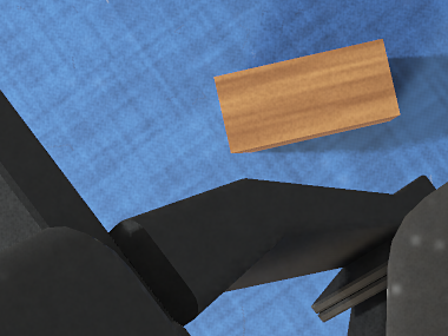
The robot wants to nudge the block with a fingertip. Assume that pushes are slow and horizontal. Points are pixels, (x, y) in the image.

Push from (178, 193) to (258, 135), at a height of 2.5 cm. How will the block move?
It slides along with almost no turn.
